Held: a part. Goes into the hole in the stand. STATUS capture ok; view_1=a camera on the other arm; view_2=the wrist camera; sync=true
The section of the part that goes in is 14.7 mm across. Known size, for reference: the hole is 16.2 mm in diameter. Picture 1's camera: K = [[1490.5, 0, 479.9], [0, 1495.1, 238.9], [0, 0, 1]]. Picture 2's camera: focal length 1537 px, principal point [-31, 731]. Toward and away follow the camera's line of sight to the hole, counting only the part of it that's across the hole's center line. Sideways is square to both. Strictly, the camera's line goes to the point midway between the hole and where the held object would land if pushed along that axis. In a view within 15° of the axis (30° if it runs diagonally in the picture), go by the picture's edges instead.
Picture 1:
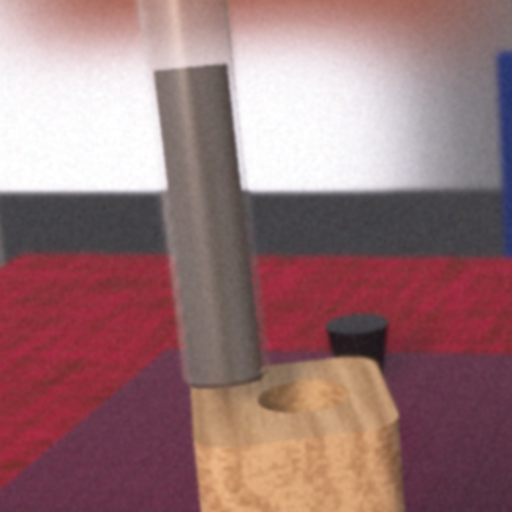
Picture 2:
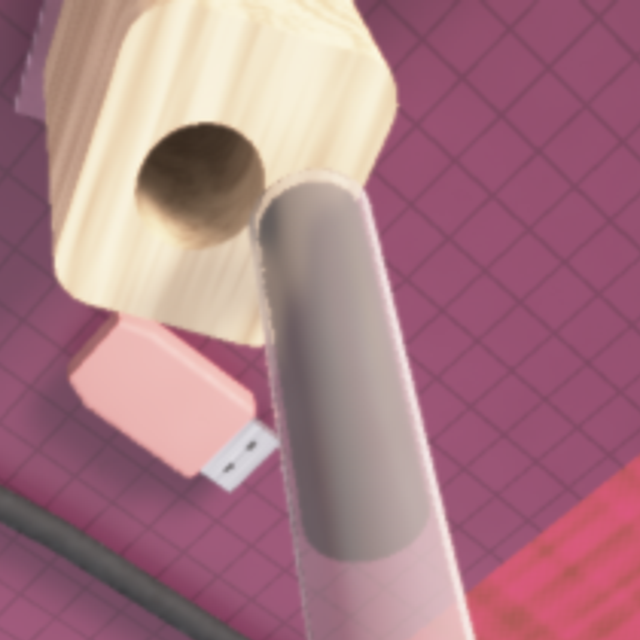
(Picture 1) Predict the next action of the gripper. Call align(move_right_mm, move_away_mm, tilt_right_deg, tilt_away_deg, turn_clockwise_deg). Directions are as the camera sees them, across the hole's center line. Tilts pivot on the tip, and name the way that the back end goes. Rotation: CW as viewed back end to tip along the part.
align(12.8, 2.2, 1, -8, 0)
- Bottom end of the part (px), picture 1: [227, 380]
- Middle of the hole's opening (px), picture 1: [303, 395]
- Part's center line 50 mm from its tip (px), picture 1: [193, 90]
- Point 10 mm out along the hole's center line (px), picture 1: [298, 342]
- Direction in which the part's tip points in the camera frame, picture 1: [0.10, 0.99, 0.12]
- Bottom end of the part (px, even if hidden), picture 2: [308, 219]
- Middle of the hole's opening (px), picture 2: [199, 187]
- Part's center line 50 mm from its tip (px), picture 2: [360, 491]
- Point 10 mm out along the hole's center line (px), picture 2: [207, 221]
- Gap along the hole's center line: 5.1 mm
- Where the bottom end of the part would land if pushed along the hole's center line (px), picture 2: [302, 202]
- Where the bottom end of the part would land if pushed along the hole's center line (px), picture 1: [230, 408]
